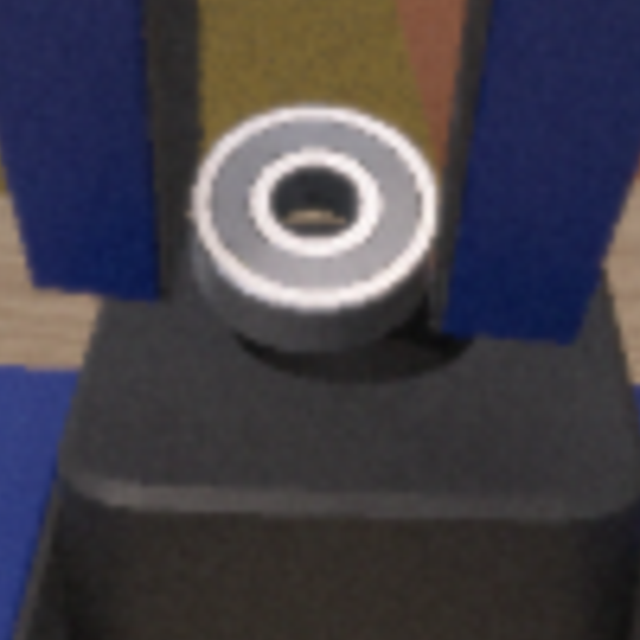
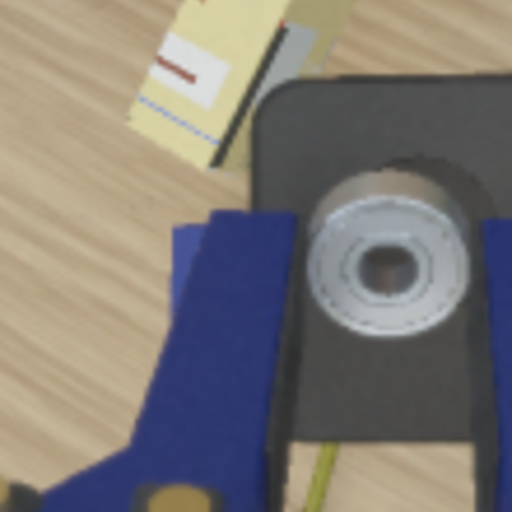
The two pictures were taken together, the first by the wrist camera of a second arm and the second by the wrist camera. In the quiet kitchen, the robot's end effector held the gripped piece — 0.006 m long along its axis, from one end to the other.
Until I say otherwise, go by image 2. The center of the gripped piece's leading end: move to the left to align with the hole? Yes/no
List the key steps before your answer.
Leading end at (388, 241), hole at (419, 237)
Gap along the axis ≈ 6.0 mm
Pushed straight in, it lands at (392, 239)
Its miss has a component of 27.4 px to the left
Scale that way ≈ 9.02 px/mm
Offset = 27.4 / 9.02 = 3.0 mm
So: no
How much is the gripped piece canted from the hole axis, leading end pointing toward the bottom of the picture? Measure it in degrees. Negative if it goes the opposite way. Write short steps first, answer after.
Leading end at (388, 241)
10 mm back along its center line: (387, 292)
If it were straight, that would be at (382, 244)
The difference has a component of 49.4 px toward the bottom of the picture
At about 9.95 px/mm, that's 49.4 / 9.95 = 5.0 mm
Its rear end leans asin(5.0 / 10) = 30° that way, so its leading end points toward the top of the picture
So: -30
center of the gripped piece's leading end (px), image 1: (313, 249)
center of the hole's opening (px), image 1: (354, 323)
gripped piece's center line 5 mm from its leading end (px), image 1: (315, 208)
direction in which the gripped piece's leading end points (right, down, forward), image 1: [-0.04, 0.62, 0.78]
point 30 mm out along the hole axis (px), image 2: (406, 245)
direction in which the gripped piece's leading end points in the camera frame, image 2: [0.02, -0.38, 0.92]
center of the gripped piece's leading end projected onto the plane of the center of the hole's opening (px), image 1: (312, 323)
